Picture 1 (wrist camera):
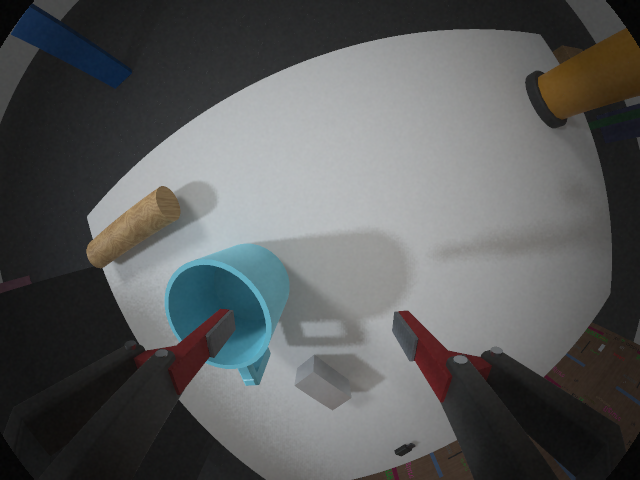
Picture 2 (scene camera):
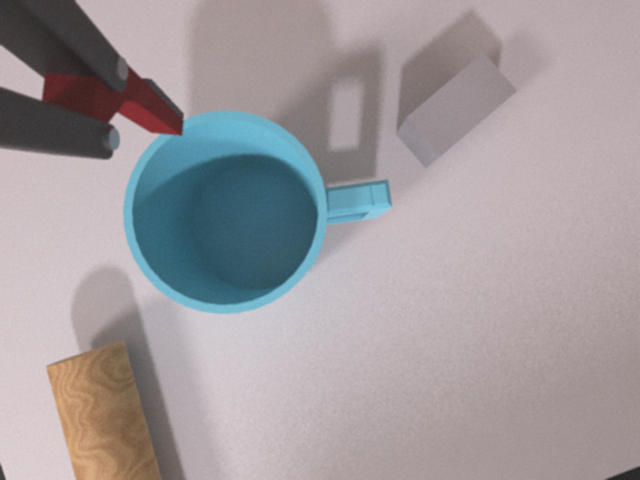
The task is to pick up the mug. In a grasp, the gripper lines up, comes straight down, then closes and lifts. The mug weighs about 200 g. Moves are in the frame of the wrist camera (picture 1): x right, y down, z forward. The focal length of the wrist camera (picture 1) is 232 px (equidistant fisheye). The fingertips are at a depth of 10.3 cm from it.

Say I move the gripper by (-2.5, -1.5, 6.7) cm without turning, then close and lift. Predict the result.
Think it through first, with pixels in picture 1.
Open fingertips: (233, 270) and (333, 272)
Their height above the table: 4.2 cm
Way in: clear.
The fingers overlap it by 4.0 cm from their tips.
Width at the pads: 0.8 cm
Once gripped, the pads press on it head-on.
Weight: about 200 g
Center of mass: (239, 302), 4.1 cm horizontally from the middle of where it's gripped
The pads can hold that.
Answer: It's held firmly, and lifts cleanly.
